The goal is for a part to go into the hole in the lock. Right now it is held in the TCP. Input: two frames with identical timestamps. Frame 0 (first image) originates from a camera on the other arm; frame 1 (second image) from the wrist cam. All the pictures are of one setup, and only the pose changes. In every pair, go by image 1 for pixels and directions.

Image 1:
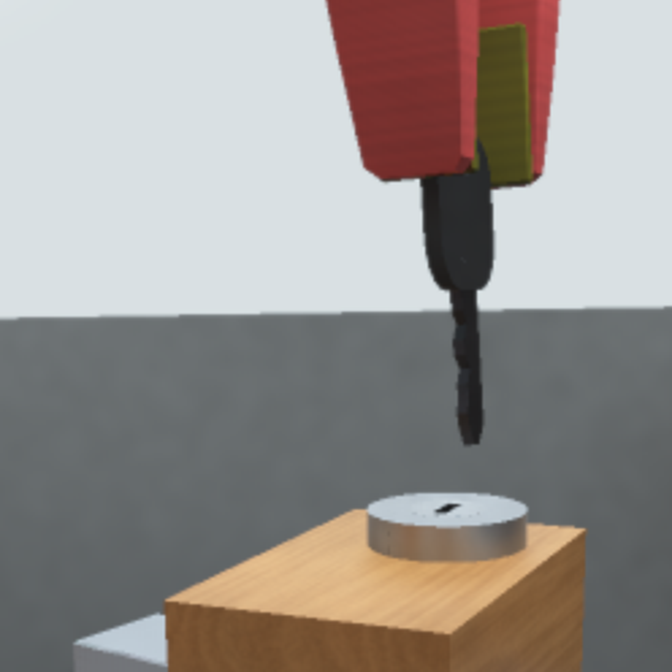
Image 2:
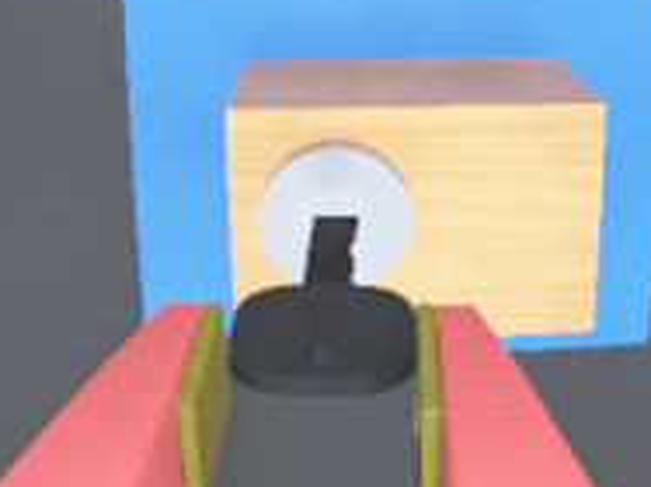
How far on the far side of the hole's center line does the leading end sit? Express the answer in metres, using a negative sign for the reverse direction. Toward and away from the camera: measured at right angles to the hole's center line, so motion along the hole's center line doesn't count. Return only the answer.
-0.0015
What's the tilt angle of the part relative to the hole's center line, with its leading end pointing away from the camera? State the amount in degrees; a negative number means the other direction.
-5
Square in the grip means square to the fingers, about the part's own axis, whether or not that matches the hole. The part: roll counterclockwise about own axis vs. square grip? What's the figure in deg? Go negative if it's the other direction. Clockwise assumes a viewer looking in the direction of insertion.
0
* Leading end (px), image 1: x=471, y=444
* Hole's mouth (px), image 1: x=447, y=508
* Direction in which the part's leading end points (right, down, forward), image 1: [0.06, 0.98, 0.20]

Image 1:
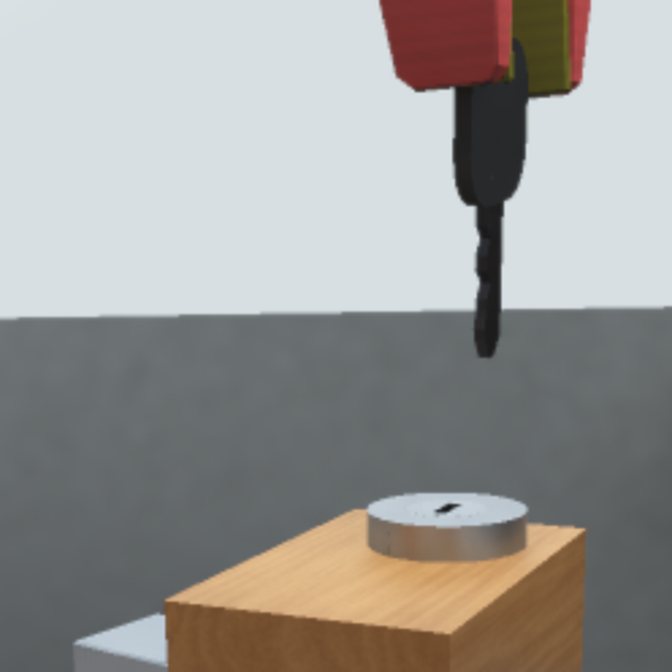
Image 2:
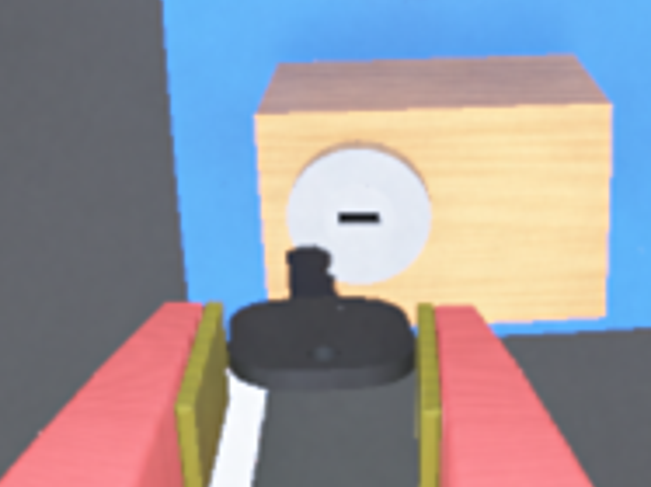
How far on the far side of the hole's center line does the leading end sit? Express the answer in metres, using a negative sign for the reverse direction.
0.0058
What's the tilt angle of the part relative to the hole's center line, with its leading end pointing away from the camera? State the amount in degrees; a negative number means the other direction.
7
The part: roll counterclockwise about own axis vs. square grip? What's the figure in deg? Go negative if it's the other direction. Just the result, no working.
0
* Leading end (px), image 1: x=486, y=356
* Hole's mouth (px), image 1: x=447, y=508
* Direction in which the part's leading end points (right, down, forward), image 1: [0.00, 0.91, 0.40]

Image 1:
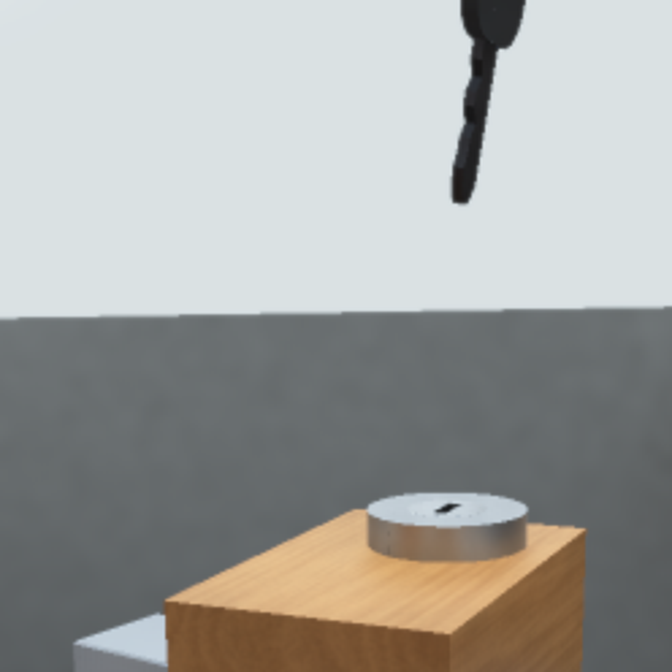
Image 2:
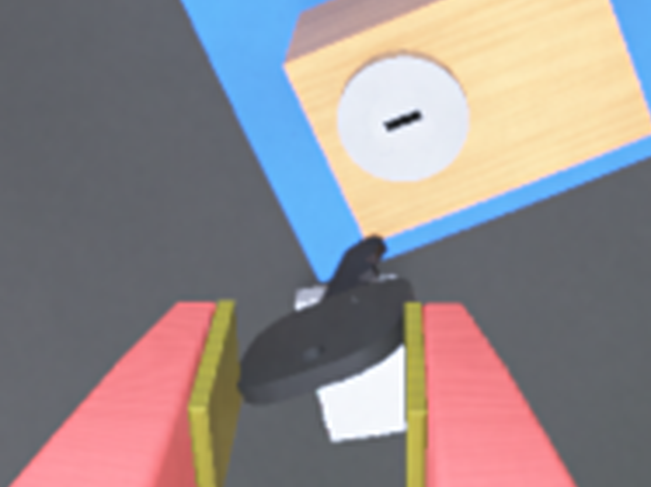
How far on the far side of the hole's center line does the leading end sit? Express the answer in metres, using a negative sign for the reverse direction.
0.0066
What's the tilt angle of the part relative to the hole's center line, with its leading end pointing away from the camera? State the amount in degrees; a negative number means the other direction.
-3
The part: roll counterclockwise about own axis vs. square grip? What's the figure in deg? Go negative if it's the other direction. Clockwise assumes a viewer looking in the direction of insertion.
24
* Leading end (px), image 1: x=459, y=203
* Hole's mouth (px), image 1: x=447, y=508
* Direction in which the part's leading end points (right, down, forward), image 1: [-0.16, 0.96, 0.24]

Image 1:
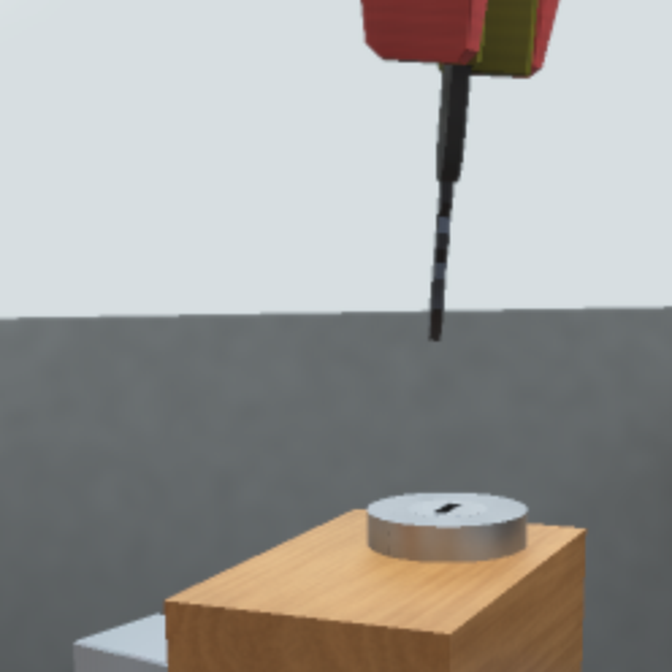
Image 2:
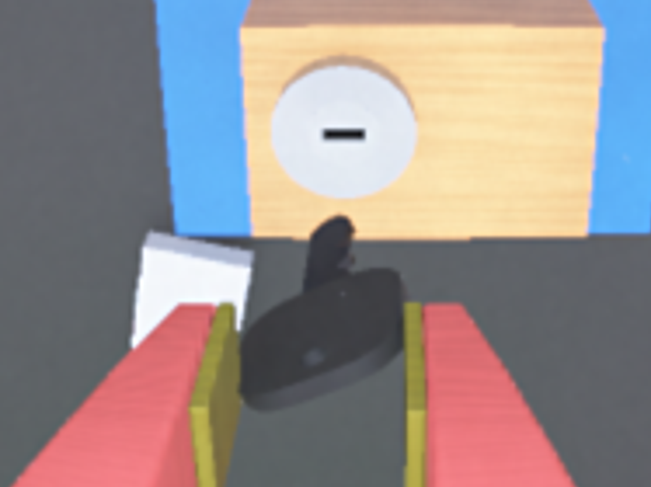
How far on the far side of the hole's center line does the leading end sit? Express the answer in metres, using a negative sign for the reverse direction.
0.0013
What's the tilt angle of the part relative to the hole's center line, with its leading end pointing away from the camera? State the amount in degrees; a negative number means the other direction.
2
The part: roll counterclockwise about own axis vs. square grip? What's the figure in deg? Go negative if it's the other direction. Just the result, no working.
24
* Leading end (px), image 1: x=433, y=339
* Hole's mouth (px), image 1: x=447, y=508
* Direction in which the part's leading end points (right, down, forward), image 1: [-0.08, 0.95, 0.32]
